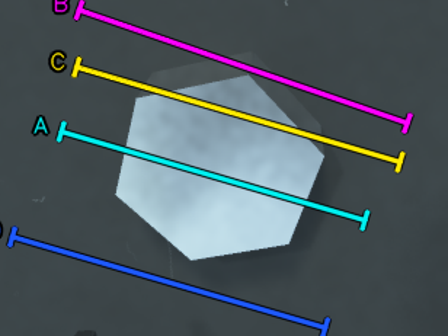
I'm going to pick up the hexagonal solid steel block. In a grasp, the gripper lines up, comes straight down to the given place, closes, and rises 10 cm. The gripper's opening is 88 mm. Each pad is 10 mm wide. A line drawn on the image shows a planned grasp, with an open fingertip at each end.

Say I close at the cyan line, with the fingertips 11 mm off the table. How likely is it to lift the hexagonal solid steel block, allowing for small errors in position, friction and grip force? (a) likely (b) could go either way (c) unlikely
a
